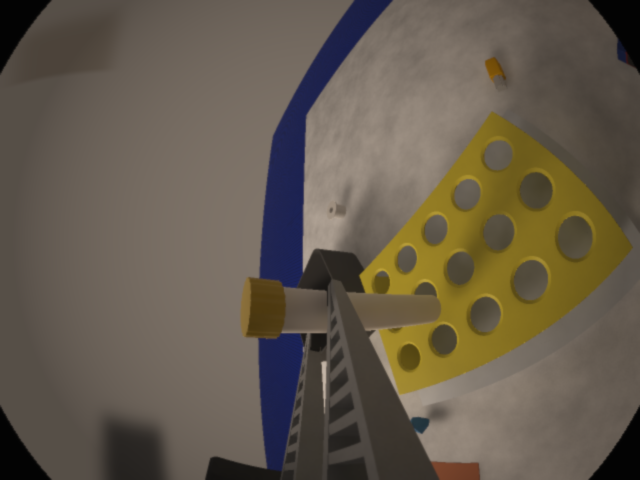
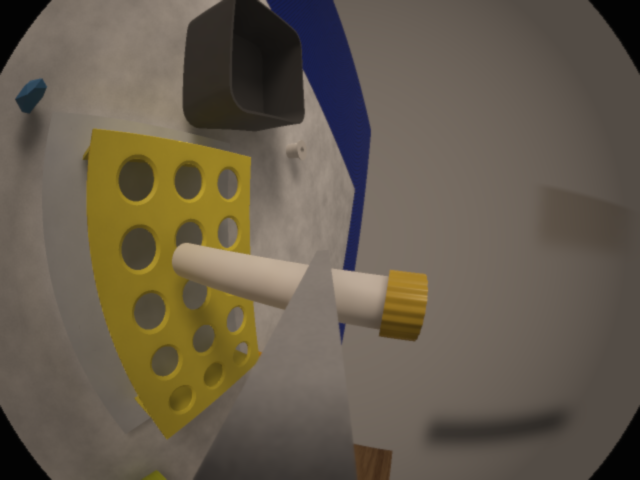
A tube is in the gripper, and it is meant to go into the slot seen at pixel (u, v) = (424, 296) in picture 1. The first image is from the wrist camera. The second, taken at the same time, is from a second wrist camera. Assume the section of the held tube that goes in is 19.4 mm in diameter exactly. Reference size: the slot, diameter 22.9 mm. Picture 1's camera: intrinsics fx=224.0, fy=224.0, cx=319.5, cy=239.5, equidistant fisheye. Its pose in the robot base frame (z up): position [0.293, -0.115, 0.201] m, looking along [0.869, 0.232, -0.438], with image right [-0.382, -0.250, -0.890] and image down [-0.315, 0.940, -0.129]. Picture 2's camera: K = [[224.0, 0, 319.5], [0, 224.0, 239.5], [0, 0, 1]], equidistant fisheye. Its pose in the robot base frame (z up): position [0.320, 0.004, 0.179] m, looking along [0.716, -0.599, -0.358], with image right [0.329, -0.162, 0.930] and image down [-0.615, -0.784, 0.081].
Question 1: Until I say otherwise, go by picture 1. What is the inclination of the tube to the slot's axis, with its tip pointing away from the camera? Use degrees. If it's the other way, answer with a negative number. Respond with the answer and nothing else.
1
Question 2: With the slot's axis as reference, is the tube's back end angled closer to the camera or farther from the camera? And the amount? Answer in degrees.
Closer, 1°
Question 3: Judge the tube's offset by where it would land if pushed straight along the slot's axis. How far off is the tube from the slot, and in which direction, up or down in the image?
9.4 mm down
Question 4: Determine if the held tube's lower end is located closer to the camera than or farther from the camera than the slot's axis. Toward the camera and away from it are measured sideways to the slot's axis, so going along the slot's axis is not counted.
Closer
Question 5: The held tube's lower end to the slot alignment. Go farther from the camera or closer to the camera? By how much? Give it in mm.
Farther, 13.7 mm
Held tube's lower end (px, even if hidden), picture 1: (430, 308)
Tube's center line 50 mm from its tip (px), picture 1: (377, 311)
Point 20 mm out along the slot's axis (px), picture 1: (407, 297)
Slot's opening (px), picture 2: (191, 239)
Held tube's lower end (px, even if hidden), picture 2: (184, 259)
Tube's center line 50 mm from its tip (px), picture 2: (253, 278)
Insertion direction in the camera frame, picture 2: [-0.93, -0.08, 0.36]
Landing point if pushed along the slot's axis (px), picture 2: (174, 257)
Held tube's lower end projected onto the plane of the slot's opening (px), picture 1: (439, 307)
